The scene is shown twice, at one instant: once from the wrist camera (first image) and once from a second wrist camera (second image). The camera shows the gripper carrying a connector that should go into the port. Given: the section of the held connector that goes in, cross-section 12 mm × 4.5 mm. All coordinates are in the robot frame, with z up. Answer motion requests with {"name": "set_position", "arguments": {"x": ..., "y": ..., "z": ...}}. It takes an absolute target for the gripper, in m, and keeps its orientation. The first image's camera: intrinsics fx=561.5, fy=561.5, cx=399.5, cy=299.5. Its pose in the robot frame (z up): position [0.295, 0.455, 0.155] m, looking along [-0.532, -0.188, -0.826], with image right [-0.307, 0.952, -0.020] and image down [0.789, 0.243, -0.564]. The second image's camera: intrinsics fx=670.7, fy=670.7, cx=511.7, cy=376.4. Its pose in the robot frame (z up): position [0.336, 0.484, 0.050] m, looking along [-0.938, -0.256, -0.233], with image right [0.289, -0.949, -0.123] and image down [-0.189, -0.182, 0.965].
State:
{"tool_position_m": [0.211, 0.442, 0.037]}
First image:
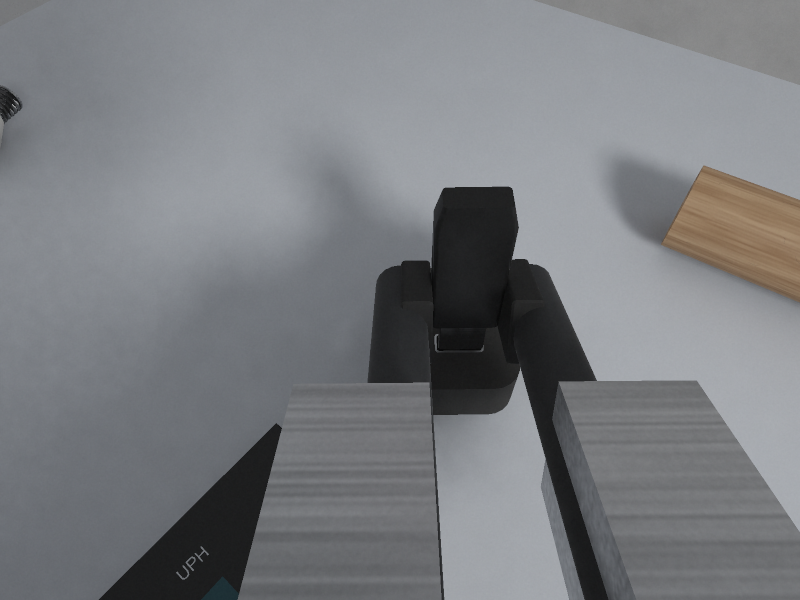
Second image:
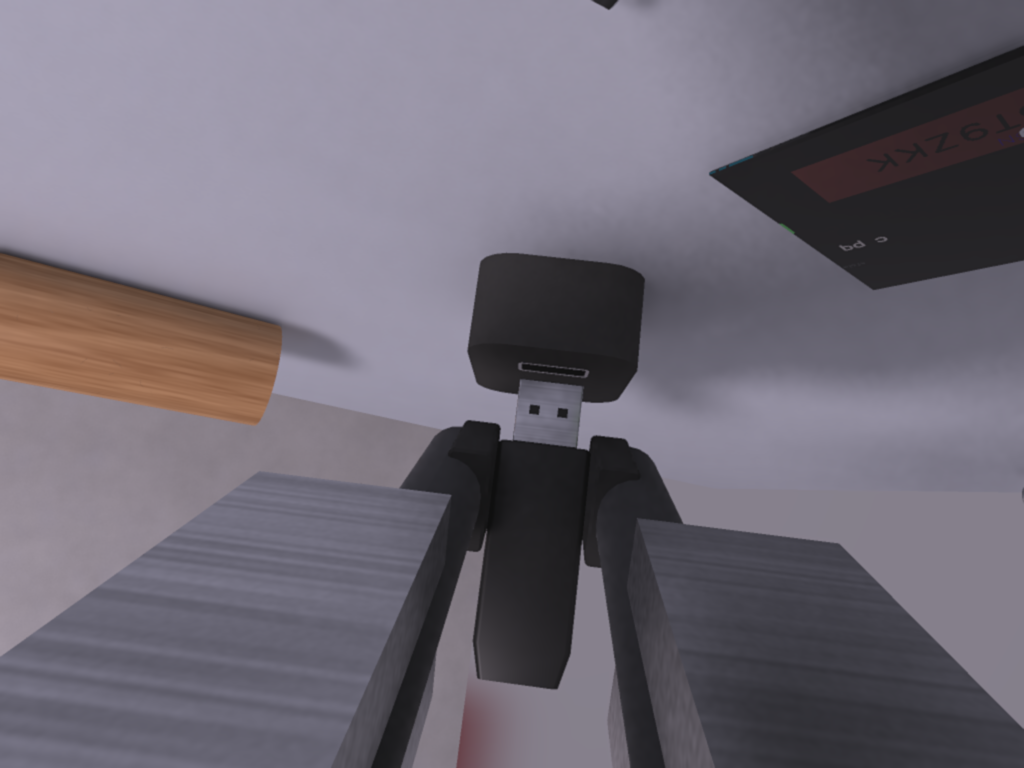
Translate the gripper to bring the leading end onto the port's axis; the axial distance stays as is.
{"name": "set_position", "arguments": {"x": 0.210, "y": 0.441, "z": 0.037}}
